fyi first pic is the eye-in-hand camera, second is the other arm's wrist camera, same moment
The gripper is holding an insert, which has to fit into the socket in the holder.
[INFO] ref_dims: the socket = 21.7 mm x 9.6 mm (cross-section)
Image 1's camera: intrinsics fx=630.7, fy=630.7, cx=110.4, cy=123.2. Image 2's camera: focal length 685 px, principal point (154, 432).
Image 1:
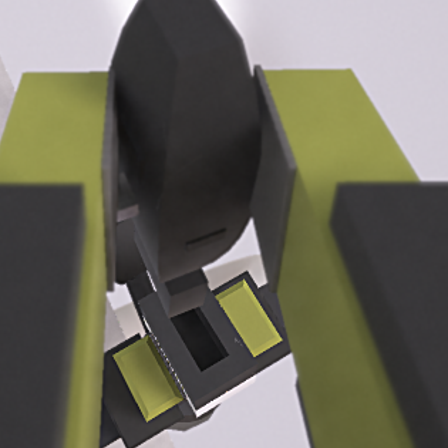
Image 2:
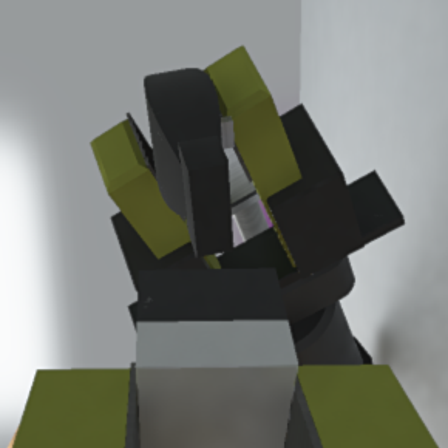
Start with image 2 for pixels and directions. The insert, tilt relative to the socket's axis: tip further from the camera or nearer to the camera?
nearer
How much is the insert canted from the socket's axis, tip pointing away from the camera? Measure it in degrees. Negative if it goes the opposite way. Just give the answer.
-2
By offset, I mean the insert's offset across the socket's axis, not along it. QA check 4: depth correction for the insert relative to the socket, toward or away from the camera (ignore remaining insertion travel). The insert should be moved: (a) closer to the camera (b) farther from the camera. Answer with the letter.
b
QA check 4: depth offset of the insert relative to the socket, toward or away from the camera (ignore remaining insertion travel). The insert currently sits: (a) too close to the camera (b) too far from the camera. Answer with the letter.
a
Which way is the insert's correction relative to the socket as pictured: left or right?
Left
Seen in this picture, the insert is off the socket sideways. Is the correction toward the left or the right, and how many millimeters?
Toward the left, 4 mm
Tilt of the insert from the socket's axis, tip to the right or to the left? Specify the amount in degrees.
6 degrees right
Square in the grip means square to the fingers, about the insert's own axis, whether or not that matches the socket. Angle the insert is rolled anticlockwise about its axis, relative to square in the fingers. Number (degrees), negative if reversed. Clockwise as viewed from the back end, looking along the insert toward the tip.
22
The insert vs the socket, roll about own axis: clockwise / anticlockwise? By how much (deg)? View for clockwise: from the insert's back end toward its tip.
7 degrees clockwise
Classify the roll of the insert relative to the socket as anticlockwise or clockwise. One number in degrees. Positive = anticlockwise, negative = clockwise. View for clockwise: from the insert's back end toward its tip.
-7
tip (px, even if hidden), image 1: (167, 272)
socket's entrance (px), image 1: (195, 330)
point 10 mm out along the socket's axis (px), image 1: (194, 320)
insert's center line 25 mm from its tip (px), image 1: (171, 228)
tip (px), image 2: (212, 212)
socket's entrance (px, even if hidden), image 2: (203, 354)
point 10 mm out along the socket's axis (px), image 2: (200, 320)
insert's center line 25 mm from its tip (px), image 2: (196, 169)
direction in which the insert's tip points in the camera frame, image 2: [0.09, 0.66, -0.74]
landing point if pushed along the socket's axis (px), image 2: (228, 339)
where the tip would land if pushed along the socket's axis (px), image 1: (178, 328)
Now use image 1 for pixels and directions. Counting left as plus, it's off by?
5 mm
